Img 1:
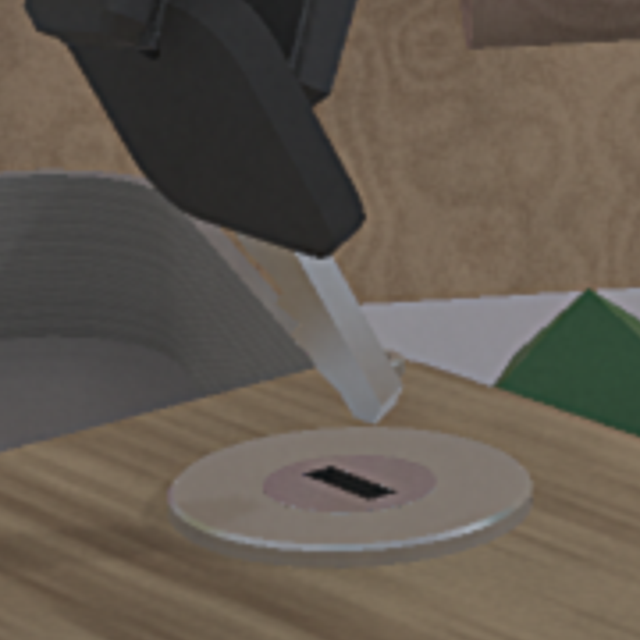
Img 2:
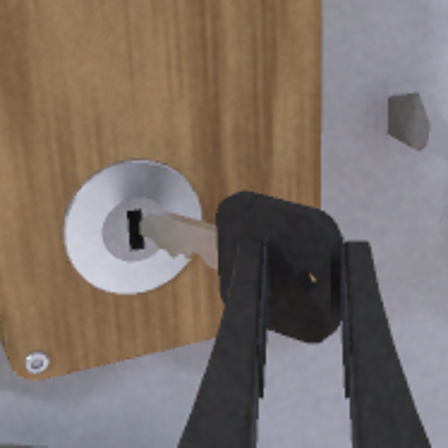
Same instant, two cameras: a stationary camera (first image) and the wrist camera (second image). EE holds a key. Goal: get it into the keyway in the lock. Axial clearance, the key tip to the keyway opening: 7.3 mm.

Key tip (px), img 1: (374, 410)
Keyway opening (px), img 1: (349, 483)
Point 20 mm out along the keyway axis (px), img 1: (342, 253)
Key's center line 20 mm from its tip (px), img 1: (273, 229)
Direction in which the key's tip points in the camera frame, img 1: [0.39, 0.74, 0.54]
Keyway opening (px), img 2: (135, 230)
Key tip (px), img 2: (144, 227)
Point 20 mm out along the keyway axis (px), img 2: (166, 267)
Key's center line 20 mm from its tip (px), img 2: (221, 250)
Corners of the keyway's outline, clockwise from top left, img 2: (126, 211), (141, 208), (144, 248), (130, 251)
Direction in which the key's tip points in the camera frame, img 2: [-0.83, -0.25, 0.51]
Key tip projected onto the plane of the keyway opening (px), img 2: (133, 214)
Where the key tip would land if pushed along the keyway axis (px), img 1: (377, 493)
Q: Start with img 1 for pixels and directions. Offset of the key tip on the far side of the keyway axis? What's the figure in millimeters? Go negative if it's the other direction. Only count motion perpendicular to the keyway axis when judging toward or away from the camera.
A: -3
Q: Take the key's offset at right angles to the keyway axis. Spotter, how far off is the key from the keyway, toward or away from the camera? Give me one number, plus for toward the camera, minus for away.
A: +3 mm
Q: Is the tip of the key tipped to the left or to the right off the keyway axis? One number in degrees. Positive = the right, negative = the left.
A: 23
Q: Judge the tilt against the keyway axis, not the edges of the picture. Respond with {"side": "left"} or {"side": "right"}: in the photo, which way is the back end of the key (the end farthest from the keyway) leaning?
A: {"side": "left"}
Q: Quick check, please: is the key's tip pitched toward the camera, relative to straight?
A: No
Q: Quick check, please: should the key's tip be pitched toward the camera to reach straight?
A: Yes
